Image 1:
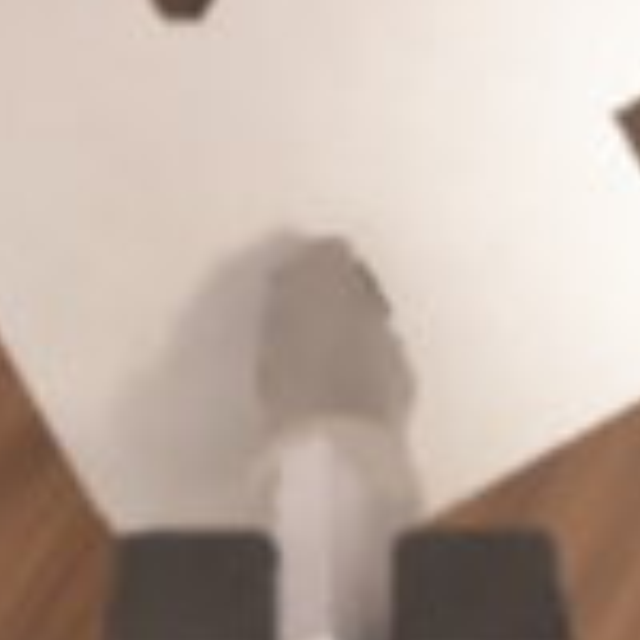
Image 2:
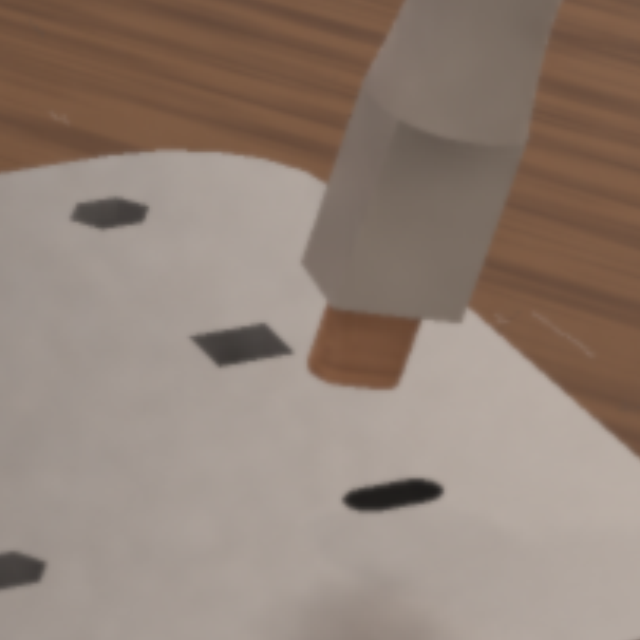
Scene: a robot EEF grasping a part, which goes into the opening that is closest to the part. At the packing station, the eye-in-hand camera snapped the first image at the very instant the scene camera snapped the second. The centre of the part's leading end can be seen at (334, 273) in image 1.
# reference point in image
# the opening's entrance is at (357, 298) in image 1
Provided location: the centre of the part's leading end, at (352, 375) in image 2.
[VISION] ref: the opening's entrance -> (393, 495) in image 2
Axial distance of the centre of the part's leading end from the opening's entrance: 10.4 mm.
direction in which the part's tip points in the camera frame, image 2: [-0.30, 0.85, 0.42]
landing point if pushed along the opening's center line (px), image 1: (336, 266)
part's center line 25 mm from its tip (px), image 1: (335, 399)
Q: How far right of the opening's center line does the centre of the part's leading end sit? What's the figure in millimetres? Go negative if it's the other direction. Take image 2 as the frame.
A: -3.0
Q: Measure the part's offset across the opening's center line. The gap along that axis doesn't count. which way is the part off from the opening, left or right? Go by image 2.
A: left
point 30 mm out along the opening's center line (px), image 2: (392, 116)
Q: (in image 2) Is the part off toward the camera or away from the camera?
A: toward the camera
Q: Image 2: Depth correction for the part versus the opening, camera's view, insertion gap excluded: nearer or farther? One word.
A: farther
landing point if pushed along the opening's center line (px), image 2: (352, 504)
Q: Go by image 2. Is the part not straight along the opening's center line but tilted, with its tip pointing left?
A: yes
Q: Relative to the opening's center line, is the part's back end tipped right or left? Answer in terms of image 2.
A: right
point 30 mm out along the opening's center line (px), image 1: (354, 326)
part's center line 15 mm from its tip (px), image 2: (415, 194)
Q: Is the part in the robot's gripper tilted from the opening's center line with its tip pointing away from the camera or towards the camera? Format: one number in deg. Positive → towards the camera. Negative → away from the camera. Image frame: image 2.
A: -1
